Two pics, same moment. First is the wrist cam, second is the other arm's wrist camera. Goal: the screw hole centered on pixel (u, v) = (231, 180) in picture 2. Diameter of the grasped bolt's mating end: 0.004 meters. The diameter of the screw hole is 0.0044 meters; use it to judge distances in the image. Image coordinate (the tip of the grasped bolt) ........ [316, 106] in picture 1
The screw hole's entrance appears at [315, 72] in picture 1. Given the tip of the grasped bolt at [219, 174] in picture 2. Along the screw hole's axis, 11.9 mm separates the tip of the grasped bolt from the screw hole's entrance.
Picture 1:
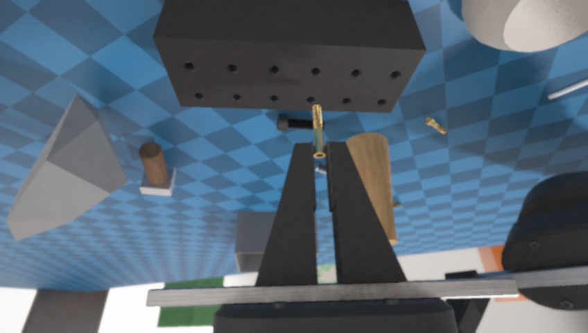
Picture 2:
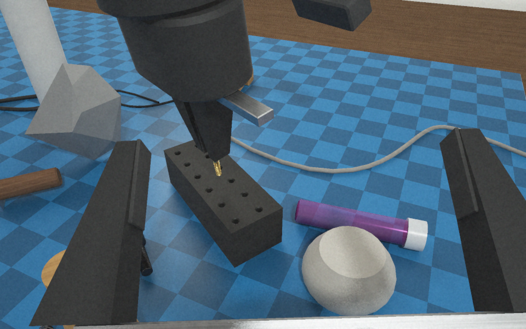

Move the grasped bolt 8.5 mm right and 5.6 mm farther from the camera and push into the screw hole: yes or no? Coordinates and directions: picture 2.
No. Tilt the grasped bolt's tail end 5 deg right and 3 deg farther from the camera, pivoting on its leading end. Then make that move, and slide it straight in.
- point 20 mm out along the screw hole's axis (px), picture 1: [318, 105]
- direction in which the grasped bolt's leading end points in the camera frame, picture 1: [-0.02, -0.92, 0.39]
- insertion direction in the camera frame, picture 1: [-0.03, -0.87, 0.49]
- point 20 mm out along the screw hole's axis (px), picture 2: [229, 159]
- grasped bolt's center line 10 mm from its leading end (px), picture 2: [216, 163]
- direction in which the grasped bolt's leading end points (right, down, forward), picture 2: [0.10, 0.75, 0.65]
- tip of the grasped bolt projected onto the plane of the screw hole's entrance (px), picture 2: [220, 186]
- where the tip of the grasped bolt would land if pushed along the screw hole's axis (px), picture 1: [315, 88]
